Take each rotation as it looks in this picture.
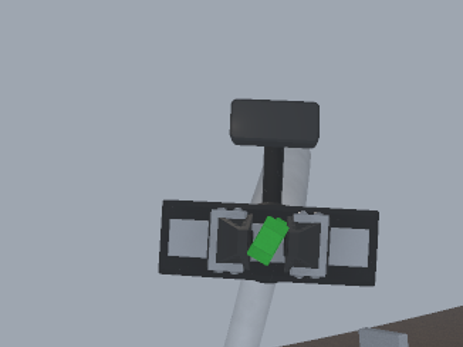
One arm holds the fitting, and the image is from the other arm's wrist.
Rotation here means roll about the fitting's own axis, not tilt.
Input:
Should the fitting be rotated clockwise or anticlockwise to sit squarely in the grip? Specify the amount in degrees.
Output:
27 deg anticlockwise

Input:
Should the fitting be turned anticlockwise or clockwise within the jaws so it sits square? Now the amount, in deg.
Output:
27 deg anticlockwise
